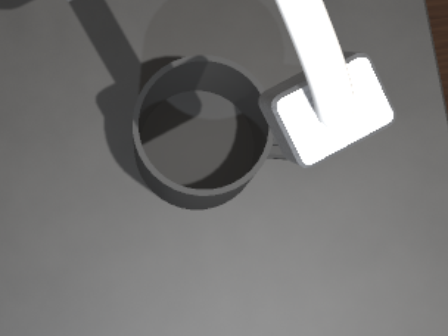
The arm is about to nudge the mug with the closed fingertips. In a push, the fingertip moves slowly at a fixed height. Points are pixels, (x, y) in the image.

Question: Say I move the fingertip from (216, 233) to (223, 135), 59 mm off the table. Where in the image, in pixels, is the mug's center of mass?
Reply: (208, 139)

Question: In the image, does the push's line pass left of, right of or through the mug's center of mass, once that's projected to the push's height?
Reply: Right of it

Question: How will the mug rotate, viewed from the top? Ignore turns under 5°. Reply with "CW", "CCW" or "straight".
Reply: CCW
